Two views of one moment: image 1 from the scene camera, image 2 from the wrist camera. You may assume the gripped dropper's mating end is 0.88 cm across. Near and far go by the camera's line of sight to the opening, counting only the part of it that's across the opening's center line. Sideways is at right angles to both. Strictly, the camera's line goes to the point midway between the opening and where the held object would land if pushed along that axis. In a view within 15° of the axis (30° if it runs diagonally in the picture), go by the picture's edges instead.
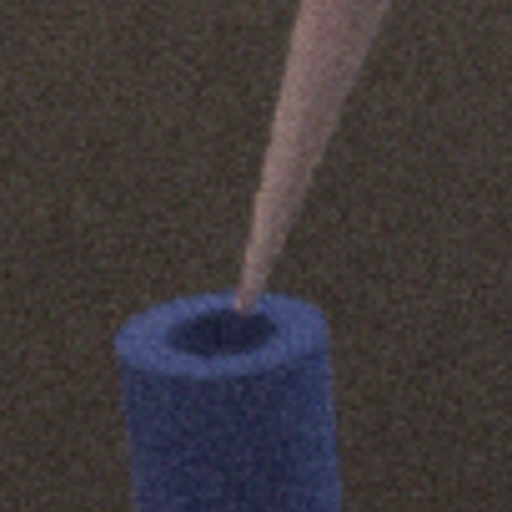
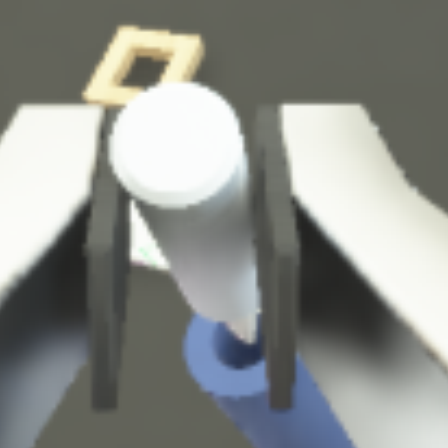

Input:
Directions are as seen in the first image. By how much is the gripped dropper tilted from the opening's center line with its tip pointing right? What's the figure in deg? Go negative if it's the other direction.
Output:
-20
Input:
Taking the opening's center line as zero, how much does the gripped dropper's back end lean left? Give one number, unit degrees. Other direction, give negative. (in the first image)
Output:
-20
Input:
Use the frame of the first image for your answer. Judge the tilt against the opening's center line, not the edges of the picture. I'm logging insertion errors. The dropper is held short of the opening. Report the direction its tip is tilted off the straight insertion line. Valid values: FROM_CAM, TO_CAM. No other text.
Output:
FROM_CAM
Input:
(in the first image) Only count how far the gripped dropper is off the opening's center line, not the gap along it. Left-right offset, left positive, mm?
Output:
-2 mm
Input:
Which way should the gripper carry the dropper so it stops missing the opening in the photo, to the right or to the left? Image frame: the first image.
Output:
It should carry it to the left.
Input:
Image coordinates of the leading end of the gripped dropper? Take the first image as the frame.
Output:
(244,308)
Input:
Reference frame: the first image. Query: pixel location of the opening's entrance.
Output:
(221,333)
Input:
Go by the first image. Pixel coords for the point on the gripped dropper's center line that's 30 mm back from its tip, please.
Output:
(329,46)
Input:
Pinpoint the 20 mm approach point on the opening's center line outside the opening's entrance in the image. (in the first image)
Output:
(202,138)
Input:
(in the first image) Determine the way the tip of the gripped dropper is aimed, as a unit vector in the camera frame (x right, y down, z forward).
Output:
[-0.31, 0.75, 0.59]
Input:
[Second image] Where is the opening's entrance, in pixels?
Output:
(244,336)
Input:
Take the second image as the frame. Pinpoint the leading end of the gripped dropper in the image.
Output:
(248,338)
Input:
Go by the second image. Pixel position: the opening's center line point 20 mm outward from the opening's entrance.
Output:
(198,276)
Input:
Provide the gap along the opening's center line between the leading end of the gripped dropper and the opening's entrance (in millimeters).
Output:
3 mm
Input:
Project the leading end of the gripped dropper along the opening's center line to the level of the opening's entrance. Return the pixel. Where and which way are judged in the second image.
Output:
(255,346)
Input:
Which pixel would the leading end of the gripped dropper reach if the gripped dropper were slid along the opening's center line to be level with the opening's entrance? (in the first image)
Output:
(246,336)
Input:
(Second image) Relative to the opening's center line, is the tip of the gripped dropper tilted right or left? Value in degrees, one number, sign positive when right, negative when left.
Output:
-3
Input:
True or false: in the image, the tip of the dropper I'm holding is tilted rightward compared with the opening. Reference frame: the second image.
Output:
False
